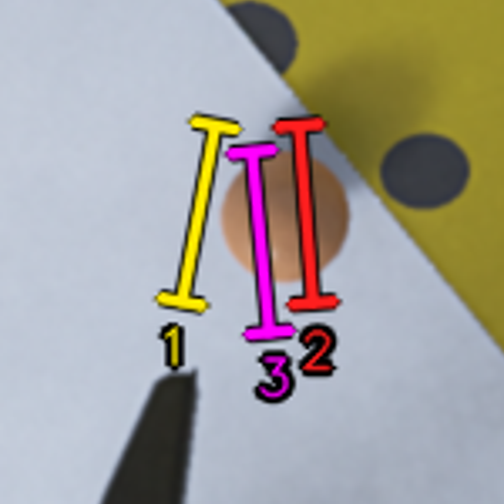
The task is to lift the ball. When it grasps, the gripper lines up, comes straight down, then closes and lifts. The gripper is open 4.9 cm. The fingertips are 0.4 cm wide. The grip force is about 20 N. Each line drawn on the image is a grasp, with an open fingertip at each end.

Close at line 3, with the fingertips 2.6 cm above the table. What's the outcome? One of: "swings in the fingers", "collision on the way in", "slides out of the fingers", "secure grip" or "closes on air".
slides out of the fingers
